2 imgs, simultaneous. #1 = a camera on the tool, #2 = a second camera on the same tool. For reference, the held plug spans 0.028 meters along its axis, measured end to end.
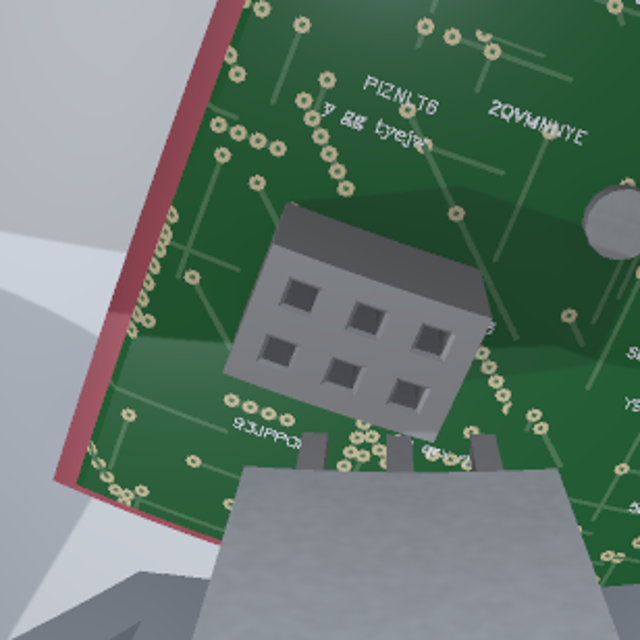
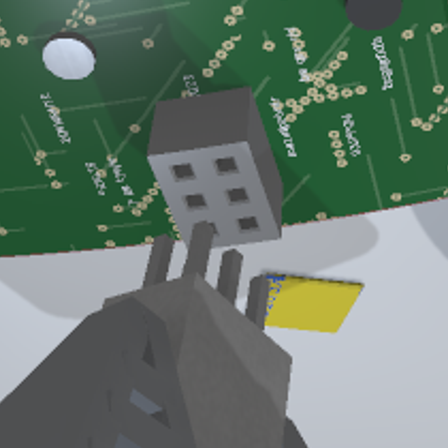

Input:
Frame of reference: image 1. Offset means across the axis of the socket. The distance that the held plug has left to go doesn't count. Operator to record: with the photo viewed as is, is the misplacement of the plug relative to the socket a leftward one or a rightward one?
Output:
Rightward
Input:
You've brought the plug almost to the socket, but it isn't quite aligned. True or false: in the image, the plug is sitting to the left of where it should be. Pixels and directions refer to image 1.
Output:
False
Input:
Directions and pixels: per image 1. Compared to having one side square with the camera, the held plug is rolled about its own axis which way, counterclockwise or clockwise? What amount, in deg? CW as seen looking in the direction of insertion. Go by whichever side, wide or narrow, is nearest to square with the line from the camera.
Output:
clockwise, 2°
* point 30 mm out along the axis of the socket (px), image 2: (194, 415)
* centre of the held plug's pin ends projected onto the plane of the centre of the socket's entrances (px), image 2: (221, 175)
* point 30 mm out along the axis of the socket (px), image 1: (336, 623)
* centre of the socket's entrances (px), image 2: (215, 199)
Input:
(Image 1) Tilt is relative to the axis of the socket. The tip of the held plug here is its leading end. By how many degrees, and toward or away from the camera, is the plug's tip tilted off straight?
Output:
5 degrees, away from the camera.
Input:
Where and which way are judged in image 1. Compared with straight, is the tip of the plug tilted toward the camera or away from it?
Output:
The tip is tilted 5° away from the camera.
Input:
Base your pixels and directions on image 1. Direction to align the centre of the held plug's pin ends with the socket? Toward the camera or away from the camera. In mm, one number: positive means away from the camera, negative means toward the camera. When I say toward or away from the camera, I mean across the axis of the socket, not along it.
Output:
-2.8
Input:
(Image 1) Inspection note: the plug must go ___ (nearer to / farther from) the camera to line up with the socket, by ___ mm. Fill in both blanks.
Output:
Nearer to, 2.8 mm
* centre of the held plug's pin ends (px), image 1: (398, 479)
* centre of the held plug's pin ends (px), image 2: (213, 260)
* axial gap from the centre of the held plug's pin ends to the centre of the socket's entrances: 13.0 mm
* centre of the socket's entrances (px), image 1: (355, 349)
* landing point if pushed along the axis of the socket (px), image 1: (396, 383)
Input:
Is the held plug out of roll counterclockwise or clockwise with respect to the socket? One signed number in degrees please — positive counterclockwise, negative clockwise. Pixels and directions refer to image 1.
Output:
+20
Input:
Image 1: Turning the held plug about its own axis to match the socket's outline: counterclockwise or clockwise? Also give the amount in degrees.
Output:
clockwise, 20°
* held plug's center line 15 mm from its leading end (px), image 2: (190, 380)
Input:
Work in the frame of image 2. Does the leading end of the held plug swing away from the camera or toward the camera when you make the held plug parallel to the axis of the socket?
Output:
away
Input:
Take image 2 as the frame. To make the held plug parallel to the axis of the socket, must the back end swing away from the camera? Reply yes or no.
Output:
no
